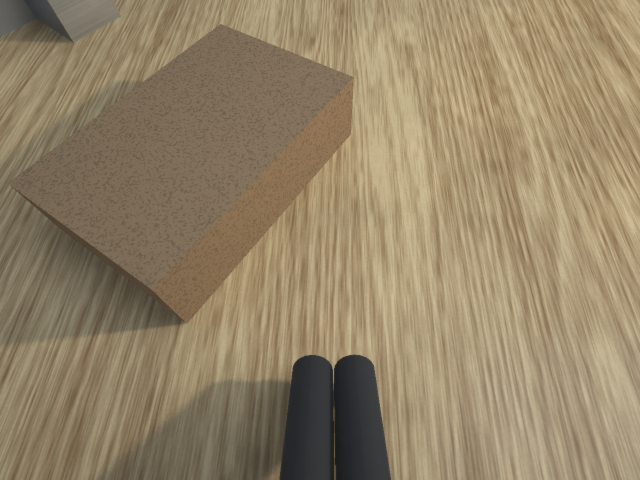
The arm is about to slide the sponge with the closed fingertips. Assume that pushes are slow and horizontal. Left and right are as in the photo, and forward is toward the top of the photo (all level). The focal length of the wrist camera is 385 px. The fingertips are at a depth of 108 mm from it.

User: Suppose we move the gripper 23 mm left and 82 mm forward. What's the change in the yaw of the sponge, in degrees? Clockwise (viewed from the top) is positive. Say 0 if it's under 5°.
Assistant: -20
